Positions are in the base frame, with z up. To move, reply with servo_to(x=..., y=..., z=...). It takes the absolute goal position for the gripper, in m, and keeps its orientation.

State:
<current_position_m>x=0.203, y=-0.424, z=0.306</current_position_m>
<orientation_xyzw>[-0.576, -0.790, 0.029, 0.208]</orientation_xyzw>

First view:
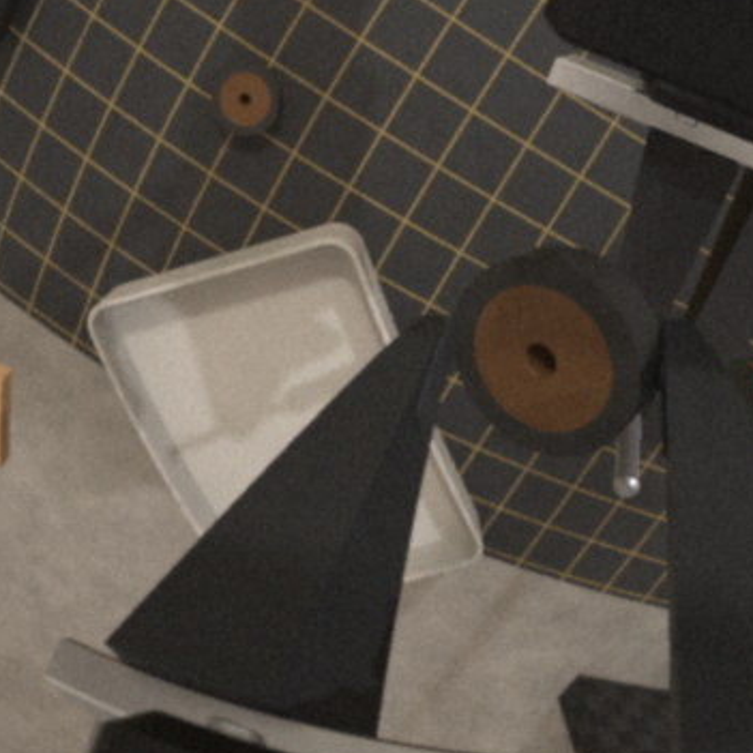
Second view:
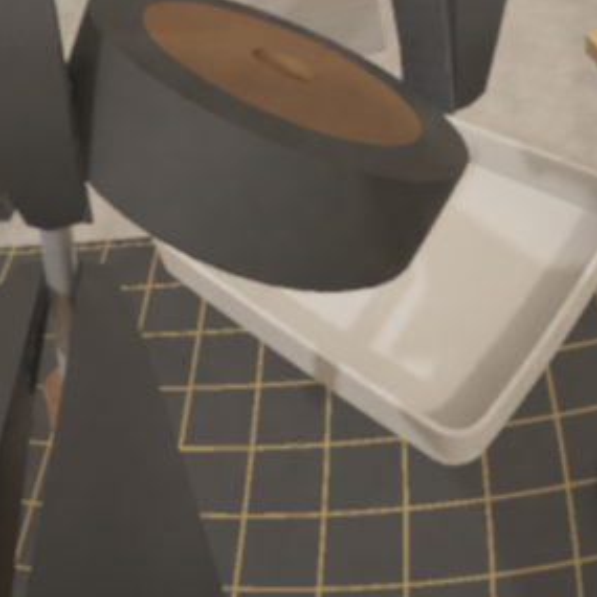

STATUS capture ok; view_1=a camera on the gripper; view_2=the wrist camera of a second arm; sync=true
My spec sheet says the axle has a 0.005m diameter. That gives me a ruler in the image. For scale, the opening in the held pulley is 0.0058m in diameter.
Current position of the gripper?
x=0.203, y=-0.424, z=0.306
